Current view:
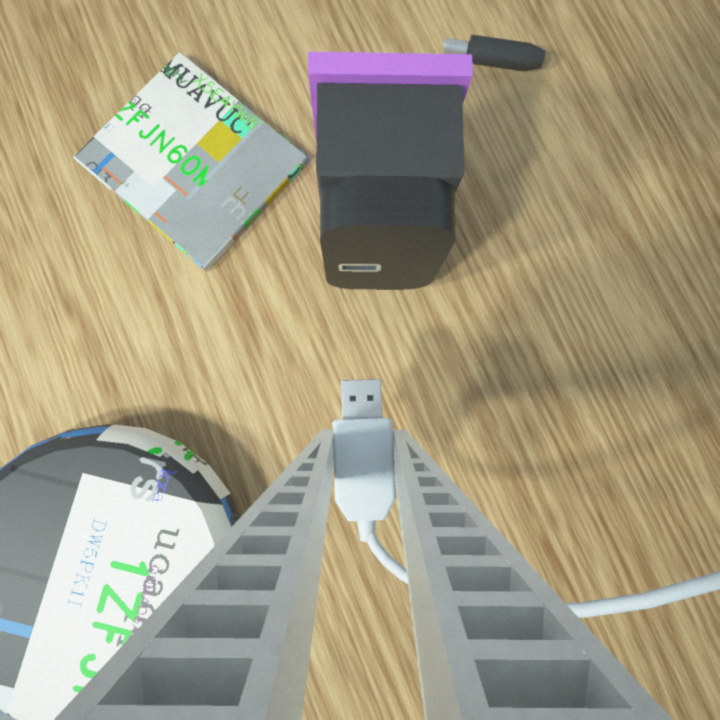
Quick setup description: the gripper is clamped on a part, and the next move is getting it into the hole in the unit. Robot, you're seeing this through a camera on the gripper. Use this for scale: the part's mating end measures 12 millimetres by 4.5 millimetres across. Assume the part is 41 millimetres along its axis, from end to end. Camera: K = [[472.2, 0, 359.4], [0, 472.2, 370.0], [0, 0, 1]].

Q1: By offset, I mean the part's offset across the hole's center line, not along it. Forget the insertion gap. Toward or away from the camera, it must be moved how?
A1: Away from the camera
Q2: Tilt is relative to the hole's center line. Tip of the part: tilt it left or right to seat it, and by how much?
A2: Right by 2°
